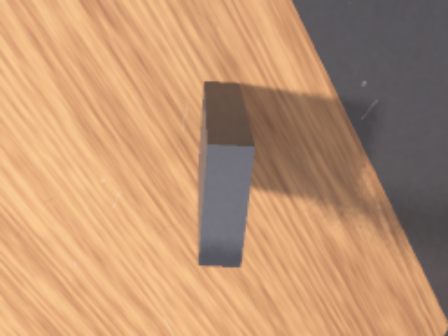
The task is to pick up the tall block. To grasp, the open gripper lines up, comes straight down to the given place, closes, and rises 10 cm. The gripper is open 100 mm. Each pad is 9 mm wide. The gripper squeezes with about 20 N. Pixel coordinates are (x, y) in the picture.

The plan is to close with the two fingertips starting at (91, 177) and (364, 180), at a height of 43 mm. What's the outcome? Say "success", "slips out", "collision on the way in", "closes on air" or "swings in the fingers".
success
